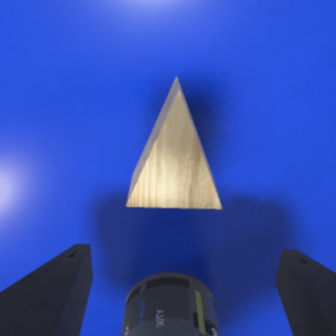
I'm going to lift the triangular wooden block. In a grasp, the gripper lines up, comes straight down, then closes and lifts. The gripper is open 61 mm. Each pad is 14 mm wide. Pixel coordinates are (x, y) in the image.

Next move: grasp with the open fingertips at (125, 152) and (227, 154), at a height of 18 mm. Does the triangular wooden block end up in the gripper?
Yes.
